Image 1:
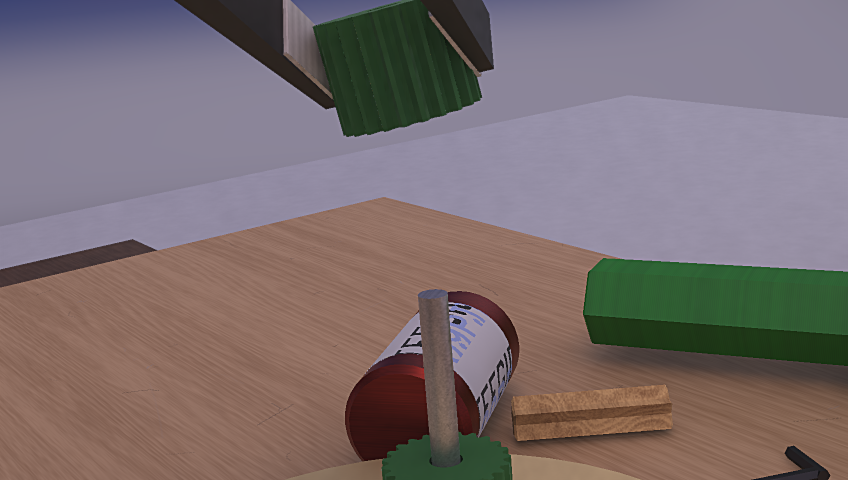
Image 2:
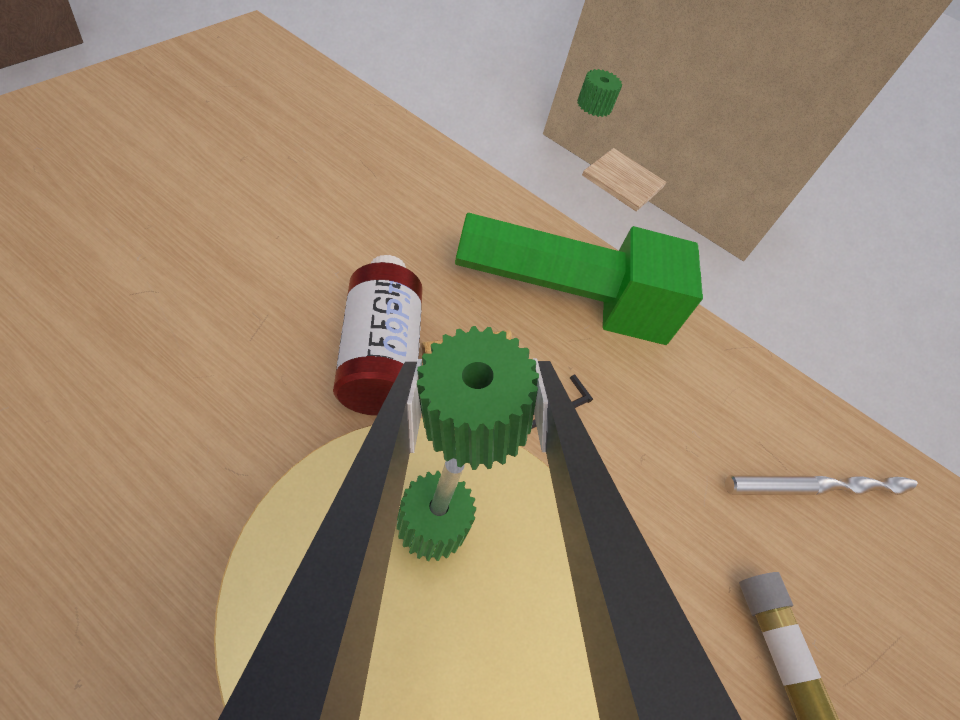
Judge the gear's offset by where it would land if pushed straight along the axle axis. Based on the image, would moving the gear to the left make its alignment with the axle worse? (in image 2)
No
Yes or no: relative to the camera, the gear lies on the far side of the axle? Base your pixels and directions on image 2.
No
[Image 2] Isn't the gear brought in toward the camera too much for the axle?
Yes
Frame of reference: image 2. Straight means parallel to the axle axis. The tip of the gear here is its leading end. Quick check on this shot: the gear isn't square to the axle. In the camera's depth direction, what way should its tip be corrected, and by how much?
Toward the camera, 4°
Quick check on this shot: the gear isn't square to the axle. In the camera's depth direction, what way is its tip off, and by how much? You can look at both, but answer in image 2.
Away from the camera, 4°
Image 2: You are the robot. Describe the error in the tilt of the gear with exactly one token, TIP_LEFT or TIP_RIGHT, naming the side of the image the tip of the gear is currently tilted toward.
TIP_RIGHT
